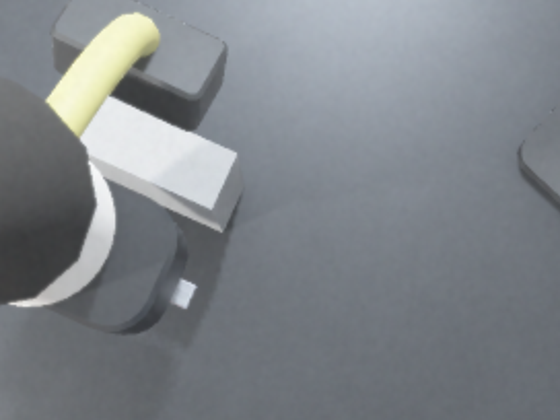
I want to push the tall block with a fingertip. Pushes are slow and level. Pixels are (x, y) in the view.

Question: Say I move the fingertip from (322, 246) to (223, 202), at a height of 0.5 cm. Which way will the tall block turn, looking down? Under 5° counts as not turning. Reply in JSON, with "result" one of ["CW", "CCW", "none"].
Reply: {"result": "none"}
